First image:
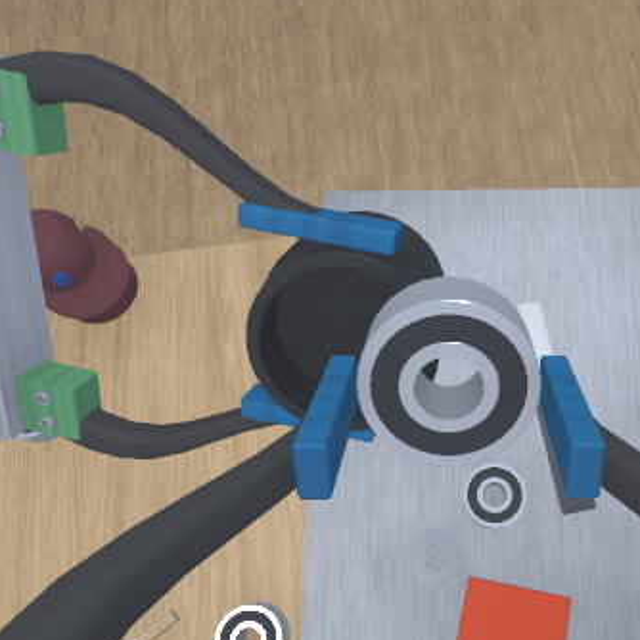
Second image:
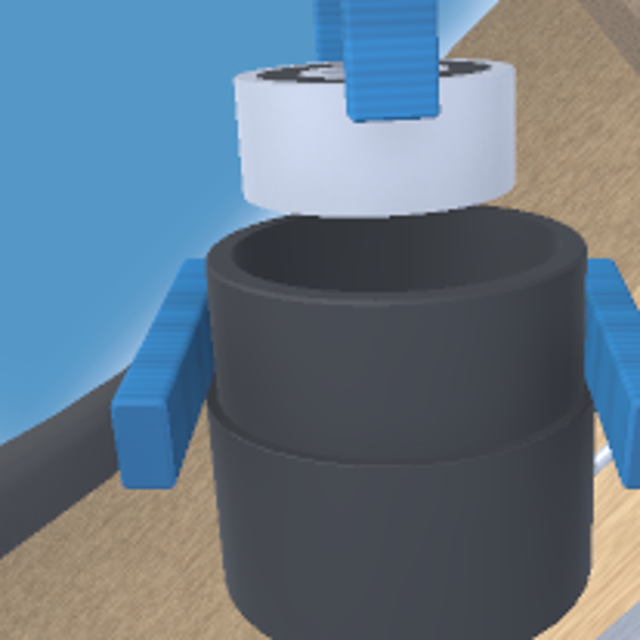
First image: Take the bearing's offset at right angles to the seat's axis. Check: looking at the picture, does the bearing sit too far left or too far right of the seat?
Too far right

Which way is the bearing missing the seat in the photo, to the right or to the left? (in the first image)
It's missing it to the right.

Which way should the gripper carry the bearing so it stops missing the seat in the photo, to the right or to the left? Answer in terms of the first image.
It should carry it to the left.
